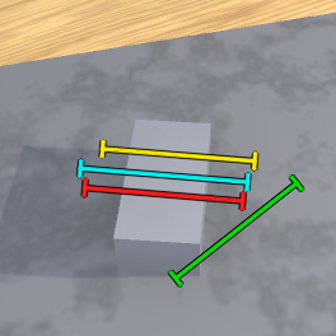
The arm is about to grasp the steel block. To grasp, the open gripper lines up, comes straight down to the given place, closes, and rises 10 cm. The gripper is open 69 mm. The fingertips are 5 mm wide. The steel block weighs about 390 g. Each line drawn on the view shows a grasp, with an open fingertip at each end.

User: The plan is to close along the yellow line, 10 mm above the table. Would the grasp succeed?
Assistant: Yes
